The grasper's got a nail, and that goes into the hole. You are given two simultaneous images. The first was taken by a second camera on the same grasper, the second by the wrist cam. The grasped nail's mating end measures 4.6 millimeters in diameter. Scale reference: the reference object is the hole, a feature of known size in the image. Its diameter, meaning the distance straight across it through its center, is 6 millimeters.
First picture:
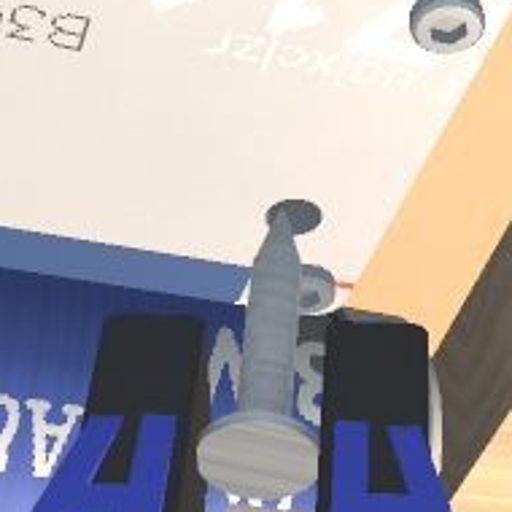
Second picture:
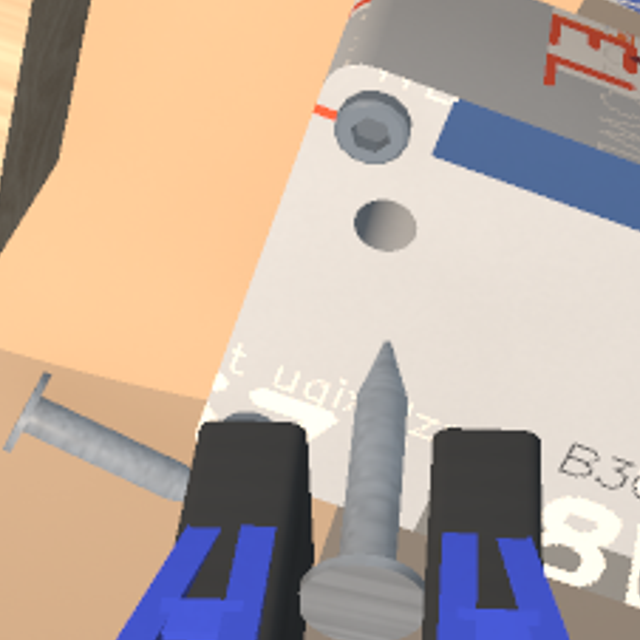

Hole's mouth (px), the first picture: (293, 217)
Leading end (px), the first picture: (282, 212)
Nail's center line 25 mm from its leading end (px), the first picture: (261, 433)
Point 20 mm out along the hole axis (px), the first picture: (299, 388)
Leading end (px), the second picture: (387, 343)
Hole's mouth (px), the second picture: (385, 226)
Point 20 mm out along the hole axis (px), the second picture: (347, 369)
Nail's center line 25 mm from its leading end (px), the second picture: (366, 575)
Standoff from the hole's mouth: 6.3 mm
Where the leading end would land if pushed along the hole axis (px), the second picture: (397, 300)
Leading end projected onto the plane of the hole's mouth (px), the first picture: (281, 162)
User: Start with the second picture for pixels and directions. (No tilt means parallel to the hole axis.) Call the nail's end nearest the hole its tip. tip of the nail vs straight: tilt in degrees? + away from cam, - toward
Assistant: -5°
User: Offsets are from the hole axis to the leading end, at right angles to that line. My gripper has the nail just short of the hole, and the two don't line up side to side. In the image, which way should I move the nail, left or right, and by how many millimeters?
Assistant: Left, 2.8 mm
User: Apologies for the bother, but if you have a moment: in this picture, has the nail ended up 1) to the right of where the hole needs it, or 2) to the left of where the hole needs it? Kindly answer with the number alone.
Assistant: 1
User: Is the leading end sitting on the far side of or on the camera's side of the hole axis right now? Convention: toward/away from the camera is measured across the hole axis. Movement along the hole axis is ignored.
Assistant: Far side
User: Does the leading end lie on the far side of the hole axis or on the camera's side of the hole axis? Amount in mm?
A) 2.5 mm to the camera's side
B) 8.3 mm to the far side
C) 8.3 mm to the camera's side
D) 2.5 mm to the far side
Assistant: B
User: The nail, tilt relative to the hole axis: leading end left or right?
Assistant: Left
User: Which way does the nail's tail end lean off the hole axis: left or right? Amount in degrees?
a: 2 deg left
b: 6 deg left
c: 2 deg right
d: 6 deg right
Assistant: d
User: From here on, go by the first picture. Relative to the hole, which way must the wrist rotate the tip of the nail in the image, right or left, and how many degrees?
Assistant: Left, 5 degrees
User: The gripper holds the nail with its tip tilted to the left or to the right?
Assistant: The tip is tilted to the right.
